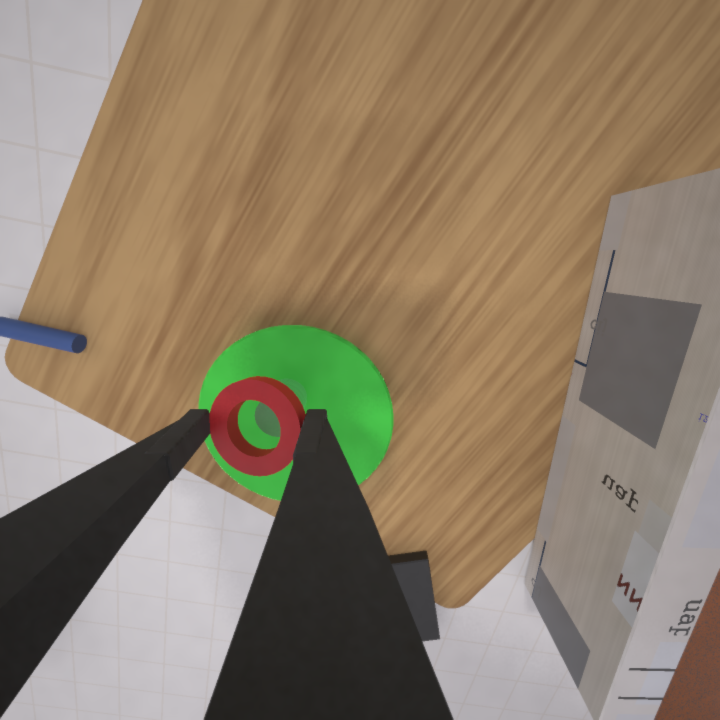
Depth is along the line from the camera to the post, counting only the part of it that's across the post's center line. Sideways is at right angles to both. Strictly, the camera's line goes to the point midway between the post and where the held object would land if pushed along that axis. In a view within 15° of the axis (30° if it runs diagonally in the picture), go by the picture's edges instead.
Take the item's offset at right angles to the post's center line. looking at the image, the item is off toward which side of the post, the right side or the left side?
the left side
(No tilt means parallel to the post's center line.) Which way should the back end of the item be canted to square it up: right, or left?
It should be canted right.
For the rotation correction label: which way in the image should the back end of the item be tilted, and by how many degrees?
Right, 15°
